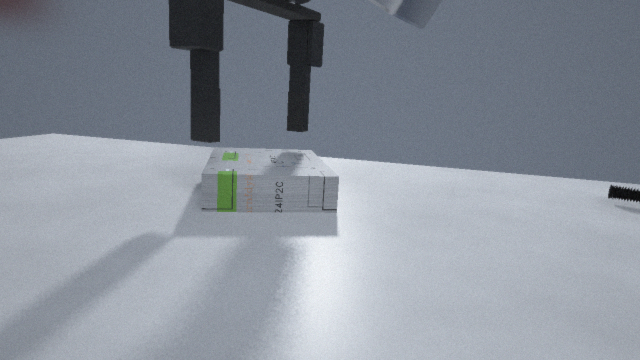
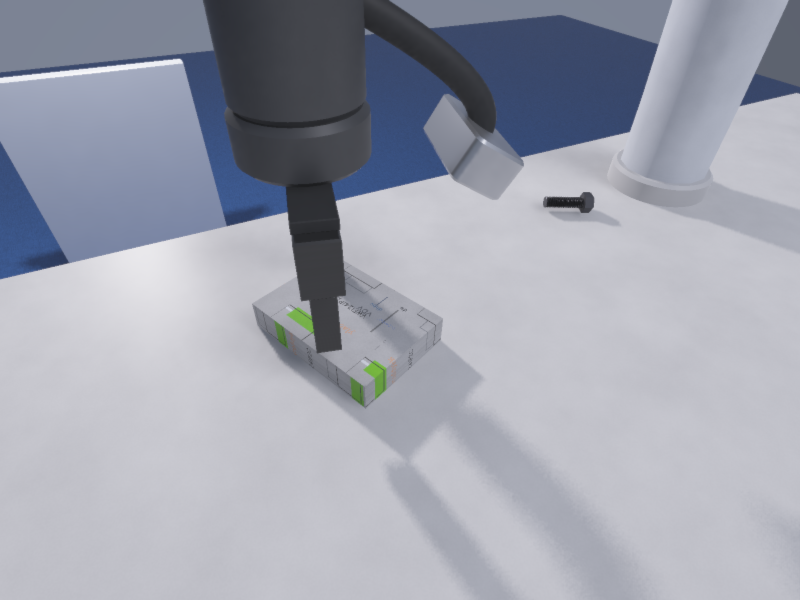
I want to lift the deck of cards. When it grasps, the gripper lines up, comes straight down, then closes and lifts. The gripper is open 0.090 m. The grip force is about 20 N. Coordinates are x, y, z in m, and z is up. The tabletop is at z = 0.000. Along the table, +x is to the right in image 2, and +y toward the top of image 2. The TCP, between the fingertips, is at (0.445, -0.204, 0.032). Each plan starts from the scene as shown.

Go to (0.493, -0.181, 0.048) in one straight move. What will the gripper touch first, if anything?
Nothing

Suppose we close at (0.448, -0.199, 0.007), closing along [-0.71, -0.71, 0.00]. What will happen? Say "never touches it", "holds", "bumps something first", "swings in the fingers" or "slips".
holds

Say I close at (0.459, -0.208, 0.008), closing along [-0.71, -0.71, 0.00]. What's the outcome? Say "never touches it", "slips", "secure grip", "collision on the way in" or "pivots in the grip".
secure grip

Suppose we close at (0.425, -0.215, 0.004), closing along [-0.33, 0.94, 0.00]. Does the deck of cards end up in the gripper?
No

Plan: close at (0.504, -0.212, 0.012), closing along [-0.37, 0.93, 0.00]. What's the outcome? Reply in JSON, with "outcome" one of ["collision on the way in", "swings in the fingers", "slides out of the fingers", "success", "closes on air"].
{"outcome": "slides out of the fingers"}

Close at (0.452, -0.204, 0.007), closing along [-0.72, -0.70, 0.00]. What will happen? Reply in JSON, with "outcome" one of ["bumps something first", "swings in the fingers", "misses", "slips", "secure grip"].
{"outcome": "secure grip"}
